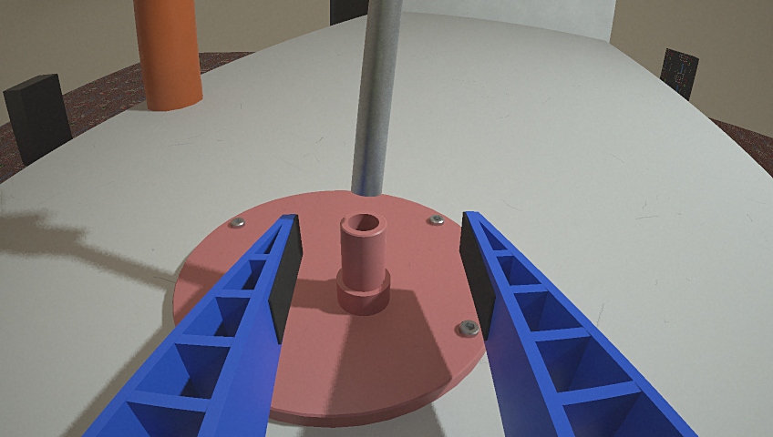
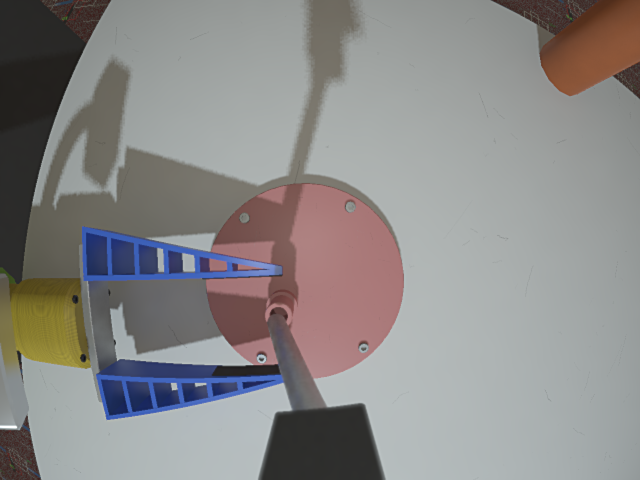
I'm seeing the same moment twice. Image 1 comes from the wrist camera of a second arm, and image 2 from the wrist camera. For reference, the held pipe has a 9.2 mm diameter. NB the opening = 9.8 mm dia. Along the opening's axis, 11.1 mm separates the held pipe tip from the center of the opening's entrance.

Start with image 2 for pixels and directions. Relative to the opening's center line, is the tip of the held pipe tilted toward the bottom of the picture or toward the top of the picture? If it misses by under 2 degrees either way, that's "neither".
Up
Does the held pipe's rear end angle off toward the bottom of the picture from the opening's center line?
Yes
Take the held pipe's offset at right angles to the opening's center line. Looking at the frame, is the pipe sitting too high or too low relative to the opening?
Too low
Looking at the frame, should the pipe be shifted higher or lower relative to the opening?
Higher
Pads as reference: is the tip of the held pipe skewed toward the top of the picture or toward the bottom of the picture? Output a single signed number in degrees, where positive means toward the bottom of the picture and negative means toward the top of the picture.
-5
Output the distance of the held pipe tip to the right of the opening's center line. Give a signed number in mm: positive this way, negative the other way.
-0.1
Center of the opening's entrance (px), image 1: x=363, y=222
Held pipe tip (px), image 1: x=366, y=191
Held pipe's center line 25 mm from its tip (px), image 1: x=374, y=107
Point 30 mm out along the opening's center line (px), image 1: x=364, y=131
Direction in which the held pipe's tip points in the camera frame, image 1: [-0.11, 0.92, 0.38]
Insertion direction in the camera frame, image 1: [-0.04, 0.83, 0.56]
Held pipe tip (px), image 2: x=276, y=322
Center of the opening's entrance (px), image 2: x=278, y=315
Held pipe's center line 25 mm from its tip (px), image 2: x=283, y=340
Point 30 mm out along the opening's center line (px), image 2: x=272, y=331
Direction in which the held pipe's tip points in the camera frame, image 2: [-0.24, -0.06, 0.97]
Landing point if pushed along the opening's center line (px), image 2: x=278, y=317
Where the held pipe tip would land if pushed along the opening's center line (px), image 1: x=366, y=222
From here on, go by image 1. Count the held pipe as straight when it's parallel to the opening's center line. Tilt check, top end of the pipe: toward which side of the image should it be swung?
Left
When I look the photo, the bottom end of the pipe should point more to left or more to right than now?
right
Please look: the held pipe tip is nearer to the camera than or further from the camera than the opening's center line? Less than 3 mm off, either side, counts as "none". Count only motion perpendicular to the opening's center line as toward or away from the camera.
none
